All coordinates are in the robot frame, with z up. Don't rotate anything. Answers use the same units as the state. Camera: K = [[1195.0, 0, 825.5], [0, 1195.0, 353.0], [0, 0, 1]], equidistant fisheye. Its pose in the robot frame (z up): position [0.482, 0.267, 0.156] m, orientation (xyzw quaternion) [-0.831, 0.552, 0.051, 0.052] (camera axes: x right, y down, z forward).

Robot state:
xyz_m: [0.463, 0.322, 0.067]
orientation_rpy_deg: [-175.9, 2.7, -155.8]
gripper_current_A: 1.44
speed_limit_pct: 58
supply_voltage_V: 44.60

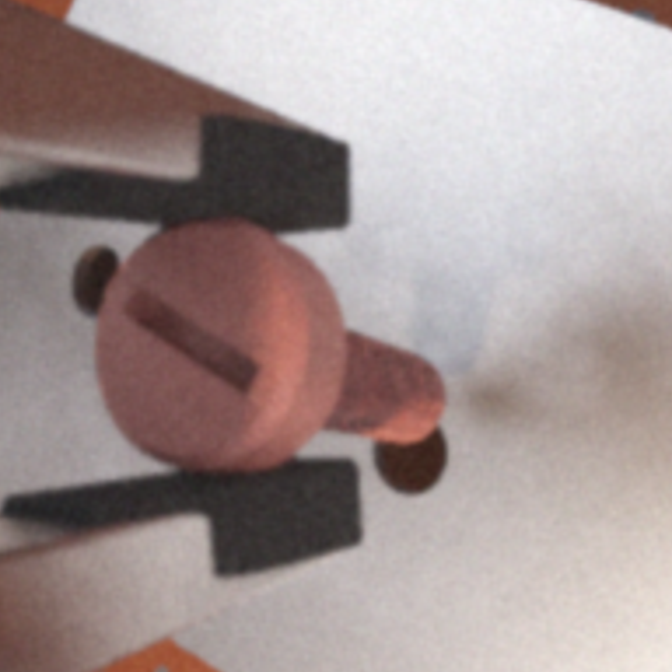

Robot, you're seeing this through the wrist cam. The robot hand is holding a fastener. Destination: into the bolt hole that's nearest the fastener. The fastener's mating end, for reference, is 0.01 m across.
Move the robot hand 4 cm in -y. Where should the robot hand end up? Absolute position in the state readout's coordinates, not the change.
[0.463, 0.282, 0.067]
